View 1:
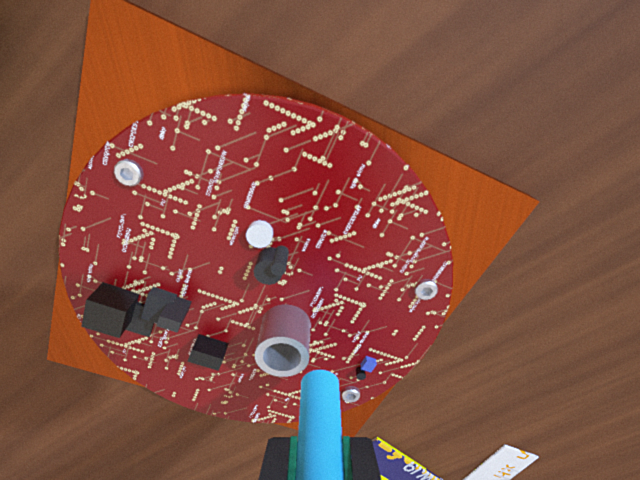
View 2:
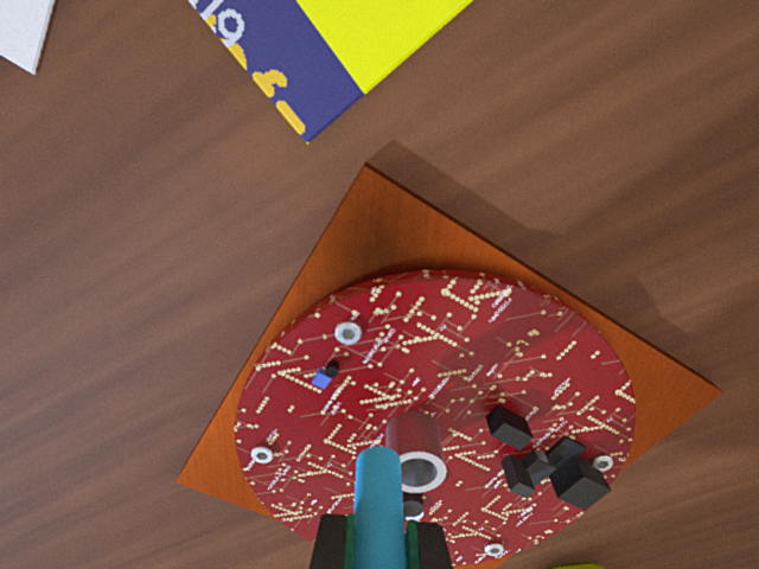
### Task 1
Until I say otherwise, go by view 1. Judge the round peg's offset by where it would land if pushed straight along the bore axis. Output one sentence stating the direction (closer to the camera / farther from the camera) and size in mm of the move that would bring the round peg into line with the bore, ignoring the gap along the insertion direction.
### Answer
Move it 5.3 mm closer to the camera.
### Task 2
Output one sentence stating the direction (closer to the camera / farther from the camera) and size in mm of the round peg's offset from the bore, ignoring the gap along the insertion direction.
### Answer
The round peg is 5.3 mm farther from the camera.
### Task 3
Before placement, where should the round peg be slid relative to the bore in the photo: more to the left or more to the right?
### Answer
It should be slid more to the left.
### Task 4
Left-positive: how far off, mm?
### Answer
-10.0 mm
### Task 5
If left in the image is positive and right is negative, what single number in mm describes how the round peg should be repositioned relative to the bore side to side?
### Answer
+10.0 mm
